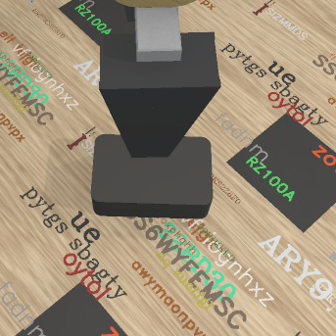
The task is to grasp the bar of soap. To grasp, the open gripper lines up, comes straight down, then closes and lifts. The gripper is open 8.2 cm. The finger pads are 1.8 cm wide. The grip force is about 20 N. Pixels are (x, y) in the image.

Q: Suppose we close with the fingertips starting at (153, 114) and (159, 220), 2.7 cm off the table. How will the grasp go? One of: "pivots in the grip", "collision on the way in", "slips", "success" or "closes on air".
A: closes on air
